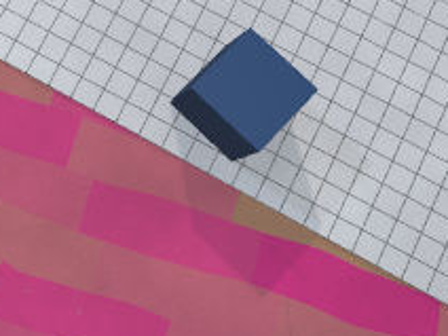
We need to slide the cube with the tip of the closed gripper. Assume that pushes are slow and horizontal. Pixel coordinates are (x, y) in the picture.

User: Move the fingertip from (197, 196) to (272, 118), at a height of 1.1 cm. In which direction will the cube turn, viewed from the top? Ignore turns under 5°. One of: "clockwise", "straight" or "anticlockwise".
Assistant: anticlockwise
